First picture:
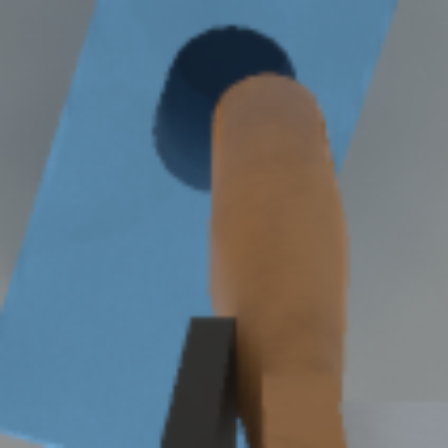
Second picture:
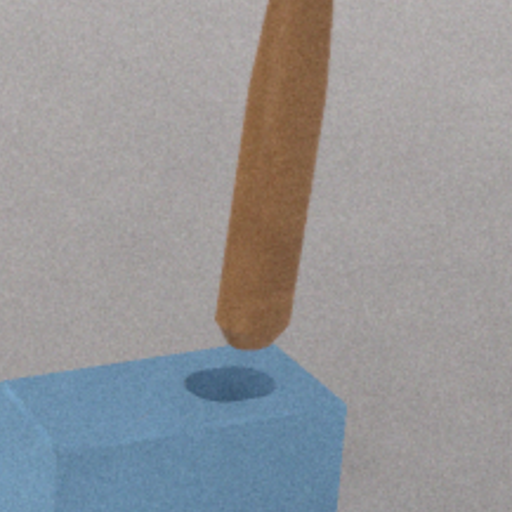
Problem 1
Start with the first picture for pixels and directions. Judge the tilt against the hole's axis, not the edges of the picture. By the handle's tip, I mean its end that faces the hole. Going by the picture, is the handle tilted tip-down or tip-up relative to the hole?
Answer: tip-down
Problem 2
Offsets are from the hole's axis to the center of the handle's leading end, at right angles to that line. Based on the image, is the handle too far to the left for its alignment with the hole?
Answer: No
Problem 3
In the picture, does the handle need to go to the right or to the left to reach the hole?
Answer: It needs to go to the left.
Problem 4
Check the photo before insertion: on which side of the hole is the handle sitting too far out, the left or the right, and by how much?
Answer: The right, 4.0 mm
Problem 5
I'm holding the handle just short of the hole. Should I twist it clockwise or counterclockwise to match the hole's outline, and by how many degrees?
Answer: Clockwise, 18 degrees.
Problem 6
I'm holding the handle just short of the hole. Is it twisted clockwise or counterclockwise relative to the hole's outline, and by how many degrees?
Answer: Counterclockwise, 18 degrees.
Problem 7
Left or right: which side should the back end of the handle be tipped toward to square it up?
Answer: Left
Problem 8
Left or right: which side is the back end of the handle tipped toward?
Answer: Right
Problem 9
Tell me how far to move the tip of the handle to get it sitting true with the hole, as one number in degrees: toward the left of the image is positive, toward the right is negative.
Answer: -2°
